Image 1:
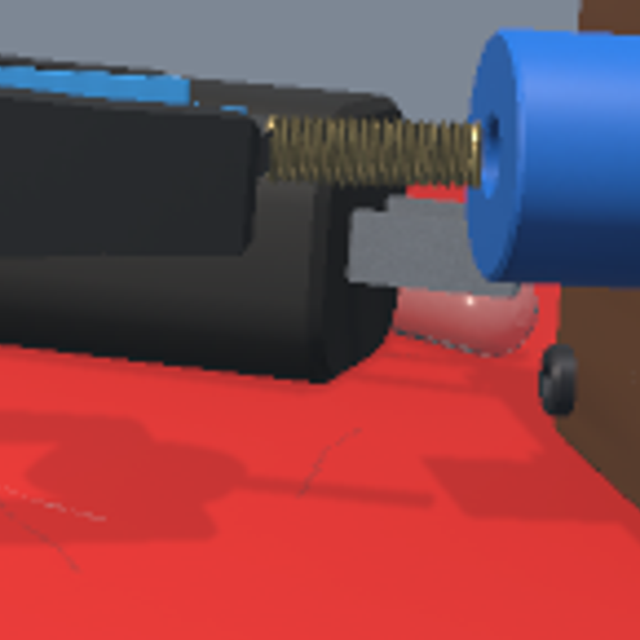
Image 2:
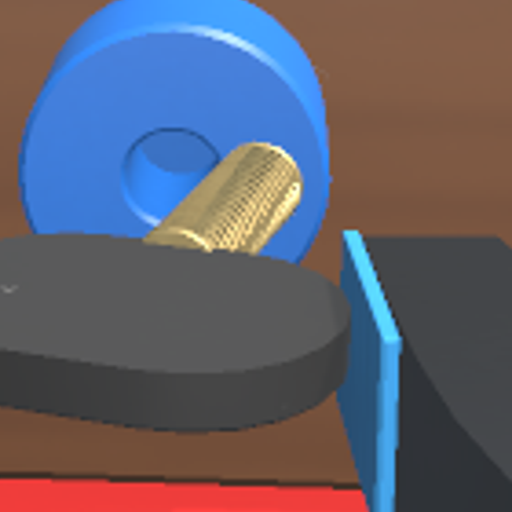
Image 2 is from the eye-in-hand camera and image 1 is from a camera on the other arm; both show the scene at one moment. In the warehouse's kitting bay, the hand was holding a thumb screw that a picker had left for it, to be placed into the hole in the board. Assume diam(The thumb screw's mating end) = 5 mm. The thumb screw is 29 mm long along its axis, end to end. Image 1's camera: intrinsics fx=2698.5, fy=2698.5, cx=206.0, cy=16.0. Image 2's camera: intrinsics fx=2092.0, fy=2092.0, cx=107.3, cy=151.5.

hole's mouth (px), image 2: [172, 178]
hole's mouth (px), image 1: [490, 154]
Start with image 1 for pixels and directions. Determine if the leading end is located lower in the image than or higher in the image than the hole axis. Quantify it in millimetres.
lower, 0.1 mm
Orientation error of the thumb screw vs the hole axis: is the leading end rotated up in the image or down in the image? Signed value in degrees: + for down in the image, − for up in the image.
-1
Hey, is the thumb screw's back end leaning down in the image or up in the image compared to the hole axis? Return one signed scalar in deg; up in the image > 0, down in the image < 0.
-1
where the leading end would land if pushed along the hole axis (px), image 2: [263, 172]
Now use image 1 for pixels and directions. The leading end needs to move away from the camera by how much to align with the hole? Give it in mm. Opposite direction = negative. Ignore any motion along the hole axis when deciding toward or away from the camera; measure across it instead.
5.2
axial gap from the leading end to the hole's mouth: 1.9 mm
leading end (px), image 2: [262, 182]
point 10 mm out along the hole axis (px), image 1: [351, 147]
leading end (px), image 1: [480, 155]
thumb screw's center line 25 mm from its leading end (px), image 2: [100, 353]
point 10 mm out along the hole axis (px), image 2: [163, 231]
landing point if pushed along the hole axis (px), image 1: [506, 156]
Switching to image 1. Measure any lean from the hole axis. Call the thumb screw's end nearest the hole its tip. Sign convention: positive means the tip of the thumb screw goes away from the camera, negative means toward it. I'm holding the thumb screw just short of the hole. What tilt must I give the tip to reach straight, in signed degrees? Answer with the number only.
17
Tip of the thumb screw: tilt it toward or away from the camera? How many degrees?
Away, 17°
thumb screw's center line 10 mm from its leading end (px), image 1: [336, 150]
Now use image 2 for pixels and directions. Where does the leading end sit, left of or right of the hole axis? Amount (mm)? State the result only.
right, 5.1 mm
